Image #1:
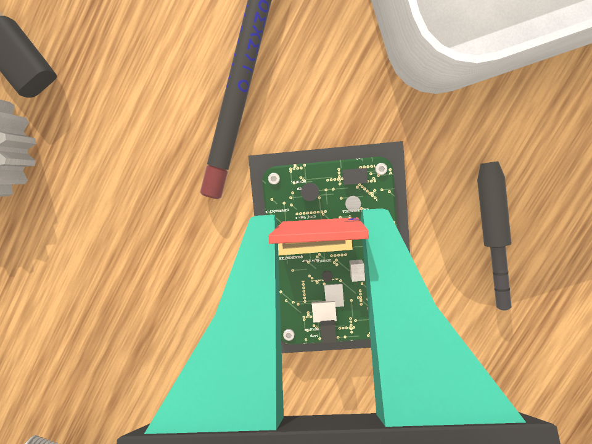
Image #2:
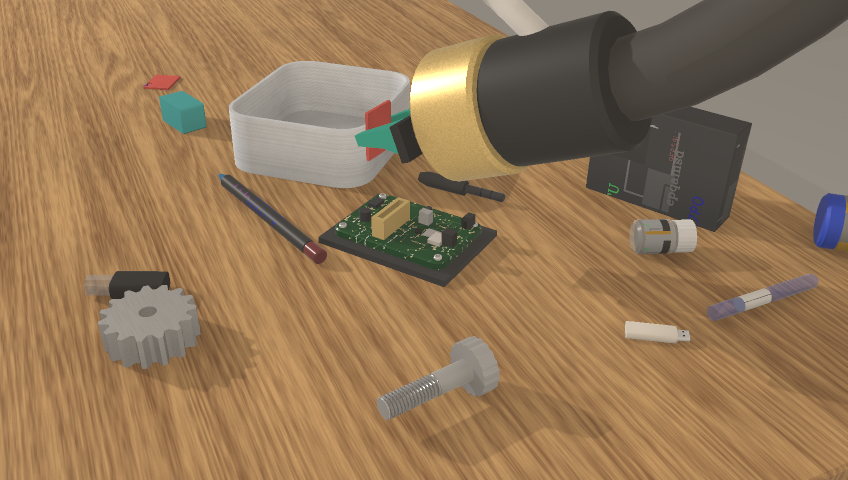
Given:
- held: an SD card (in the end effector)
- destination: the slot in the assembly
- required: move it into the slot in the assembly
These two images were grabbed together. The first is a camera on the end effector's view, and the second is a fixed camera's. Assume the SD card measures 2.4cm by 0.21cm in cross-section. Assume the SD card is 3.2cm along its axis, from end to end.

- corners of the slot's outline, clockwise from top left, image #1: [281, 239], [344, 234], [345, 244], [282, 249]
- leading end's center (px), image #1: [320, 222]
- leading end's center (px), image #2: [379, 153]
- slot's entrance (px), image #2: [391, 208]
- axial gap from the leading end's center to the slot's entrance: 34.7 mm
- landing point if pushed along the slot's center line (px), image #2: [379, 202]
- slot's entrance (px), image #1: [313, 241]
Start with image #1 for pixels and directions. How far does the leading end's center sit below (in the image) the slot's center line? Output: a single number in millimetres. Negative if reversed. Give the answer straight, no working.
-11.5
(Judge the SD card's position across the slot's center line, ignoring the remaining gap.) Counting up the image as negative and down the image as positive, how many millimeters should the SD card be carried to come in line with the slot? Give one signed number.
+11.5 mm
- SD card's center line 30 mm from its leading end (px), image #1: [318, 236]
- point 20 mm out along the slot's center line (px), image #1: [312, 250]
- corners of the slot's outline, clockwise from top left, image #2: [377, 216], [399, 199], [404, 201], [382, 218]
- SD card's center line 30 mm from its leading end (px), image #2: [378, 109]
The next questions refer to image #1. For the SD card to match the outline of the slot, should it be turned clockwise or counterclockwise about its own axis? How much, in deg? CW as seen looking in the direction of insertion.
counterclockwise, 2 deg
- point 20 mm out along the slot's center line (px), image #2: [390, 181]
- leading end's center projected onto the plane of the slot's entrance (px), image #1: [320, 213]
